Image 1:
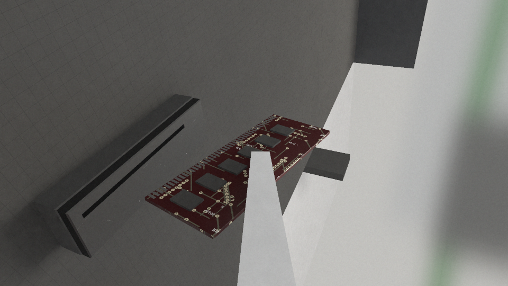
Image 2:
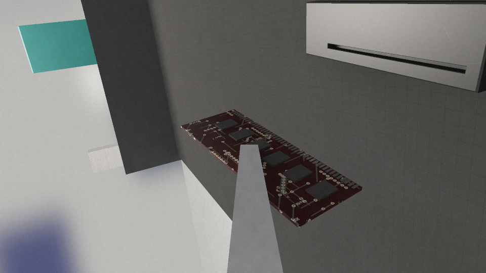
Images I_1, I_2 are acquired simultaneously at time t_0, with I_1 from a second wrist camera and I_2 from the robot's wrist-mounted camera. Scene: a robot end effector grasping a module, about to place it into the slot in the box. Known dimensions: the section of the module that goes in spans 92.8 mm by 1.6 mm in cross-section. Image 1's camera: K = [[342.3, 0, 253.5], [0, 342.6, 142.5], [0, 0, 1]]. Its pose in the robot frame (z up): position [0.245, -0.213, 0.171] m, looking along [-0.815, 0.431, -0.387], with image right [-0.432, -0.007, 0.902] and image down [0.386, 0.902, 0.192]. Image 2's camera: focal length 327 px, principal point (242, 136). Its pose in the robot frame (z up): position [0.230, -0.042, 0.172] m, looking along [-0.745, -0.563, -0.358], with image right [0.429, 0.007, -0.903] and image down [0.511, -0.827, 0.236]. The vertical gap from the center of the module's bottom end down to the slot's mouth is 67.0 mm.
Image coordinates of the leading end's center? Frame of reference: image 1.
(221, 148)
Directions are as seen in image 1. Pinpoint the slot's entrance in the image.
(141, 164)
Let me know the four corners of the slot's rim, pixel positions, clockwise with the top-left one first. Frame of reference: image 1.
(83, 213), (182, 124), (183, 128), (85, 217)
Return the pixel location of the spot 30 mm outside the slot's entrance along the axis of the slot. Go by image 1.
(180, 175)
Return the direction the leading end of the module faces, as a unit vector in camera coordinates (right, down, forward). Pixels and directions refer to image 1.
[-0.81, -0.29, 0.51]
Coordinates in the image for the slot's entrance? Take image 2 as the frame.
(381, 55)
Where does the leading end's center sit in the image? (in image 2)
(285, 141)
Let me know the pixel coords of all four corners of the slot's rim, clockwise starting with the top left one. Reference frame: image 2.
(328, 43), (463, 66), (462, 73), (328, 48)
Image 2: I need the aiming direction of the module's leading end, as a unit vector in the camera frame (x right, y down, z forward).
[0.81, -0.29, 0.50]
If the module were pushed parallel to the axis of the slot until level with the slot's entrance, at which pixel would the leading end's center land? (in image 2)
(384, 114)
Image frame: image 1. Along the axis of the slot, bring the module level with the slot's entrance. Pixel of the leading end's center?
(118, 125)
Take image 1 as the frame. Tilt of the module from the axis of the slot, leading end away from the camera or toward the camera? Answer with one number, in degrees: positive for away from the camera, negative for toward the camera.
7
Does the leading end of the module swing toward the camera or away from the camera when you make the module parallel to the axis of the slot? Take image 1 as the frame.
toward
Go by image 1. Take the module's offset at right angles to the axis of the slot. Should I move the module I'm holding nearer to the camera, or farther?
I should move it farther.
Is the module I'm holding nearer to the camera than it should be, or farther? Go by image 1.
It's nearer than it should be.
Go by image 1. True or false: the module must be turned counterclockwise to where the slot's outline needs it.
True
